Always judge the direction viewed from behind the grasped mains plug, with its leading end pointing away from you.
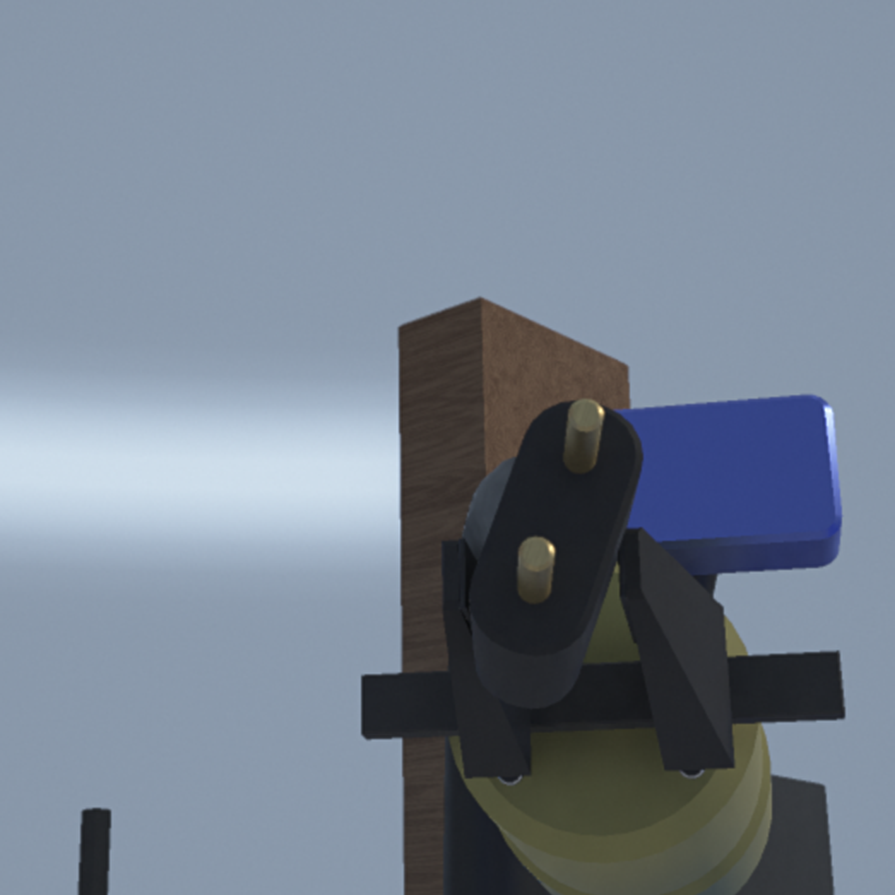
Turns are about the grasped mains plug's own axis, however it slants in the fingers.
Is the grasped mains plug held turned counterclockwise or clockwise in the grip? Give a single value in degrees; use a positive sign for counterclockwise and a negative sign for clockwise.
21

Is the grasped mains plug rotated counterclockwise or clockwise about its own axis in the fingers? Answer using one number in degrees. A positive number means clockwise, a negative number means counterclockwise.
-21
